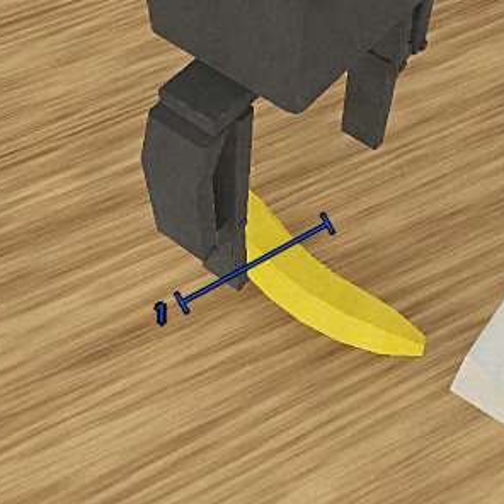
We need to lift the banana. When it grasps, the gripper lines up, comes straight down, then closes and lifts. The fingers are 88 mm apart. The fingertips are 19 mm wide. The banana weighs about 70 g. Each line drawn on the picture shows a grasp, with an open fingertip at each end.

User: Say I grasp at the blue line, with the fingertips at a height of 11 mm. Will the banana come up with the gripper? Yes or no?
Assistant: Yes
